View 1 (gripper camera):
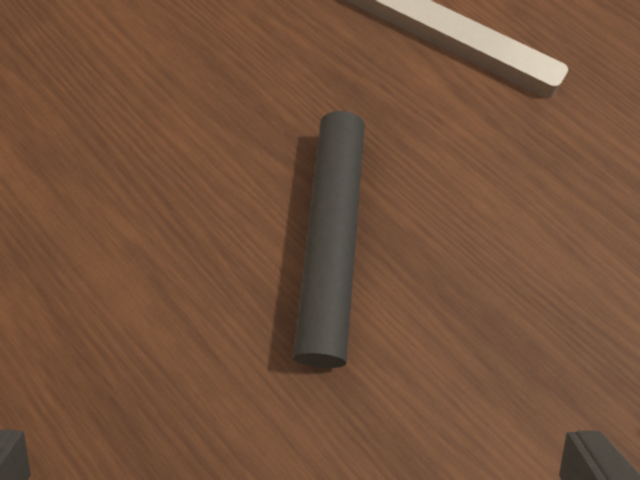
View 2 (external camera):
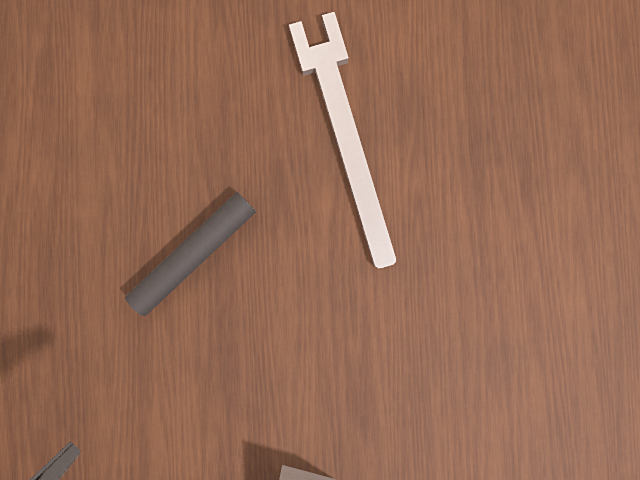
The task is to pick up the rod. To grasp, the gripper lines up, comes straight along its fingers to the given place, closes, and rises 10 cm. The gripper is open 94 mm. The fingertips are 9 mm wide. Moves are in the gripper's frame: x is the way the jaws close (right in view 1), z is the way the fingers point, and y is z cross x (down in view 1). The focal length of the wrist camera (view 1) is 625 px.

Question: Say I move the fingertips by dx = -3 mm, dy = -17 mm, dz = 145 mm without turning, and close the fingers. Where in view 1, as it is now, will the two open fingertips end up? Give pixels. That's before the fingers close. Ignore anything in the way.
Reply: (170, 170) and (413, 174)

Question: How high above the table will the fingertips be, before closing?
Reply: 11 mm

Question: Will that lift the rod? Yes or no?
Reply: Yes
